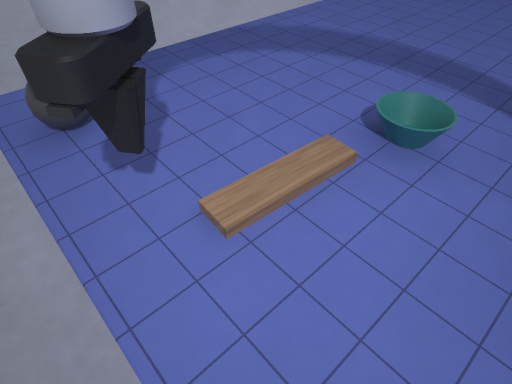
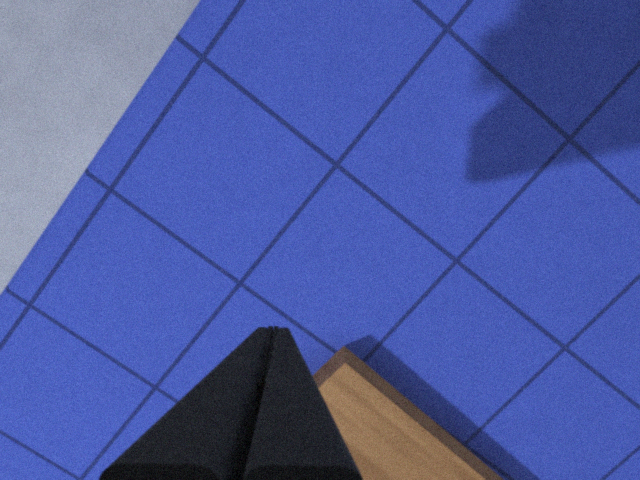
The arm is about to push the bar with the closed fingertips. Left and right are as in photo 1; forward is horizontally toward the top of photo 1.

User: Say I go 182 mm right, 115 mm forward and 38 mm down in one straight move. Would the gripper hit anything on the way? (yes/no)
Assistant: no
